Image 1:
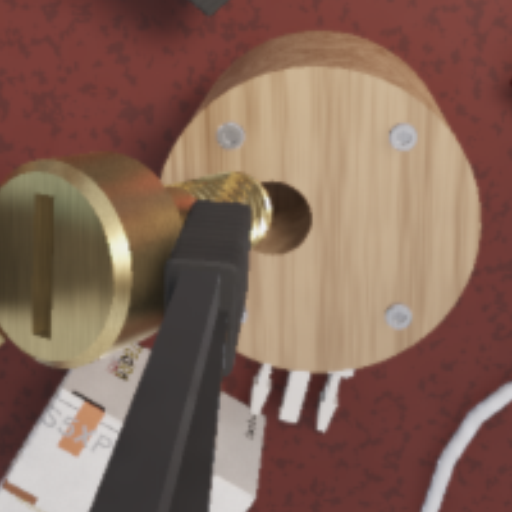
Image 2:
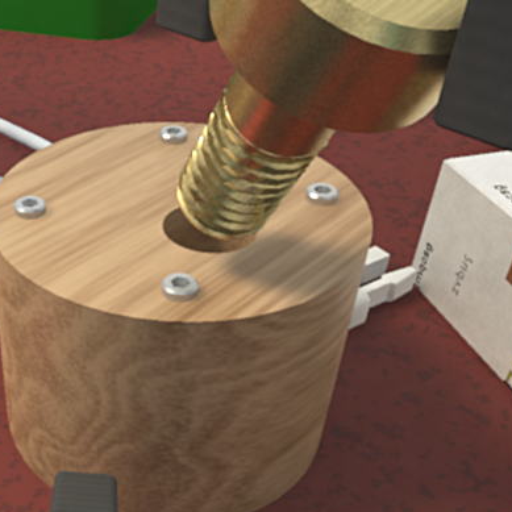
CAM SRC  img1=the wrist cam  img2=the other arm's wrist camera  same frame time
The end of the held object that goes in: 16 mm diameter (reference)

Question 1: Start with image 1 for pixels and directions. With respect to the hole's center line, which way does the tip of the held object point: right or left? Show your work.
Tip at (239, 209)
50 mm back along its center line: (48, 264)
If it were straight, that would be at (201, 341)
The difference has a component of 171.3 px left
At about 7.09 px/mm, that's 171.3 / 7.09 = 24.2 mm
Its tail end leans asin(24.2 / 50) = 29° that way, so its tip points right
Final answer: Right
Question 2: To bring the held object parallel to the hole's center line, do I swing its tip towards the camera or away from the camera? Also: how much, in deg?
4° towards
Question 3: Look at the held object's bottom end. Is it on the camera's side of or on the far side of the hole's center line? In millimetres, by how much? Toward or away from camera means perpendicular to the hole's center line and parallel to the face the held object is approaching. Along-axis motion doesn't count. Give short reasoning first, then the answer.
Image 1: tip at (239, 209), hole at (272, 218)
Image 2: tip at (222, 199), hole at (210, 226)
Let g be the gap along the axis, d the offset away from image 1's camera, and s the offset to the right in image 1
s ≈ -7.1 mm
In image 1 it looks -0.5 mm out along the axis: 0.37 g + 0.93 d + 0.05 s = -0.5
In image 2 it looks 4.5 mm out along the axis: 0.85 g + 0.35 d + 0.39 s = 4.5
Solving: g = 10.3 mm, d = -4.3 mm
Final answer: 4.3 mm to the camera's side
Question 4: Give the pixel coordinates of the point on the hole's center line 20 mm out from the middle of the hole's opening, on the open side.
(265, 258)
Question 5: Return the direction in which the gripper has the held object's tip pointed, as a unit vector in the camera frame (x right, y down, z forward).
[0.50, -0.03, 0.87]
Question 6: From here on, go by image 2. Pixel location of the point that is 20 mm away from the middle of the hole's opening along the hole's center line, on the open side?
(221, 119)
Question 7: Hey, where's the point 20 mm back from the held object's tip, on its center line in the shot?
(273, 119)
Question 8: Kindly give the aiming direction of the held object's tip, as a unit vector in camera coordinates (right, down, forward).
[-0.18, 0.38, 0.91]
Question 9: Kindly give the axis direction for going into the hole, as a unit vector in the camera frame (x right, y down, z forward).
[0.03, 0.76, 0.65]
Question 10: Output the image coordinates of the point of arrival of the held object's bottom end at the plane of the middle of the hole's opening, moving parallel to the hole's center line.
(216, 253)
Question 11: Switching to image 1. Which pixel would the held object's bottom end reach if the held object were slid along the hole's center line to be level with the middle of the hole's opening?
(244, 192)
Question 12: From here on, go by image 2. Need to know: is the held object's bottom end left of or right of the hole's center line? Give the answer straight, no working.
Right
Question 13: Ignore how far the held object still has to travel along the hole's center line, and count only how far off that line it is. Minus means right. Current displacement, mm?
-1.5 mm
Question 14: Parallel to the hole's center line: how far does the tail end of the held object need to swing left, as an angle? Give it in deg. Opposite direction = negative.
16
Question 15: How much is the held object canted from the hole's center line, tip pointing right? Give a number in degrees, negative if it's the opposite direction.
-16
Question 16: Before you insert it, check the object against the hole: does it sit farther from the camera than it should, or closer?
Closer
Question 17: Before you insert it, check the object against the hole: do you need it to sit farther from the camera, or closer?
Farther
